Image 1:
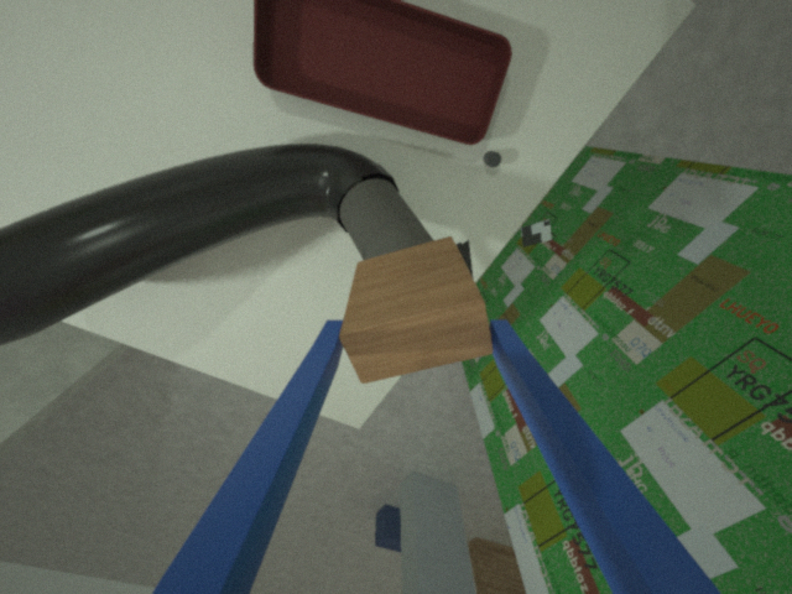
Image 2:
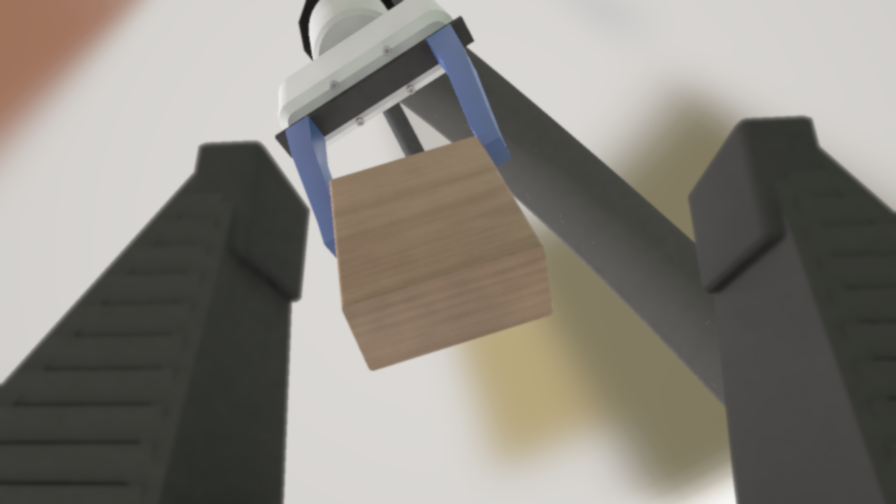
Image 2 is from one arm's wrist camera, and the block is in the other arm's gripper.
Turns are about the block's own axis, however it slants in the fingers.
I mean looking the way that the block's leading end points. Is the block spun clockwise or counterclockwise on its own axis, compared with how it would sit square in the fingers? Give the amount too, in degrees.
counterclockwise, 16°
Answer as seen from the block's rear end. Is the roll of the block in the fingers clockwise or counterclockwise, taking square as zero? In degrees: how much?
counterclockwise, 16°
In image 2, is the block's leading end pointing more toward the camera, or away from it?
toward
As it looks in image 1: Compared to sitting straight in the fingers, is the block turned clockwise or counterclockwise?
counterclockwise
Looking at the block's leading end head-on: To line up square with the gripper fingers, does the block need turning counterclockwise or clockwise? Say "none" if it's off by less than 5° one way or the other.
counterclockwise
